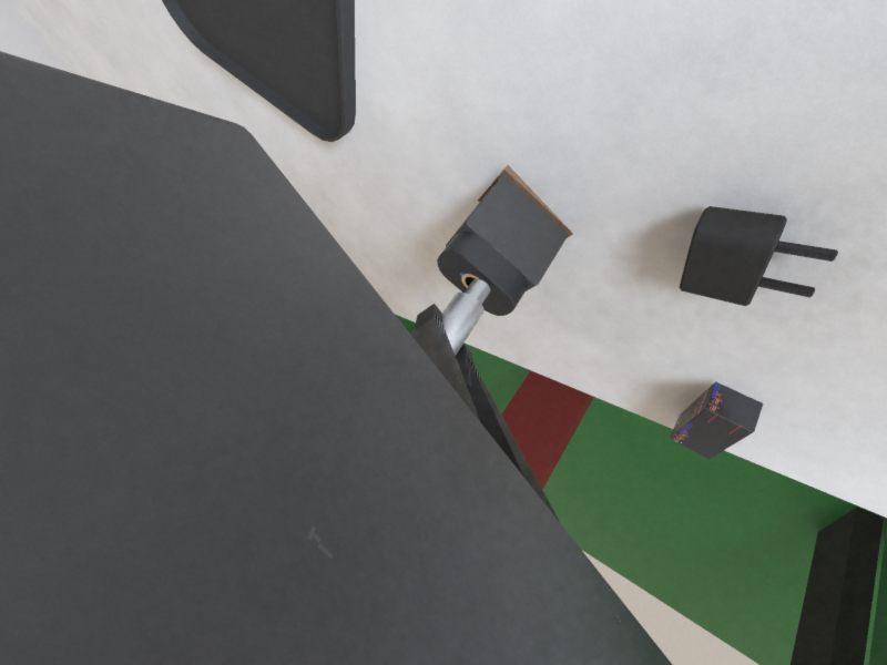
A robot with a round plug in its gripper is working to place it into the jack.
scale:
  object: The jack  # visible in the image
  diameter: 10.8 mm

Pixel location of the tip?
[482, 284]
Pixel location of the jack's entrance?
[473, 284]
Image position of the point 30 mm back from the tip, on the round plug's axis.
[452, 328]
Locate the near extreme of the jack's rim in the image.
[476, 279]
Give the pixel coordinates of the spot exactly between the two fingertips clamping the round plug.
[444, 335]
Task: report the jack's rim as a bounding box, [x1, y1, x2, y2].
[464, 276, 482, 291]
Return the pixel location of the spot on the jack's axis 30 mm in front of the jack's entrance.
[444, 326]
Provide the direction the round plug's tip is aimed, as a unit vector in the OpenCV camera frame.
[0.53, -0.75, 0.40]
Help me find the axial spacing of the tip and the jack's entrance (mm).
2.2 mm
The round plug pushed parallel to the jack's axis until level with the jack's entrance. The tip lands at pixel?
[484, 281]
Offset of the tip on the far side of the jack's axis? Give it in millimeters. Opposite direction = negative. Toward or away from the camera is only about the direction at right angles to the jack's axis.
-8.2
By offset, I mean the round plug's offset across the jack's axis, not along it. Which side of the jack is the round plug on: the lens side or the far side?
the lens side
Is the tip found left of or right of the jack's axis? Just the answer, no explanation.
Right
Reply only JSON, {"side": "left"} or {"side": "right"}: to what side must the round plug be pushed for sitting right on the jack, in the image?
{"side": "left"}
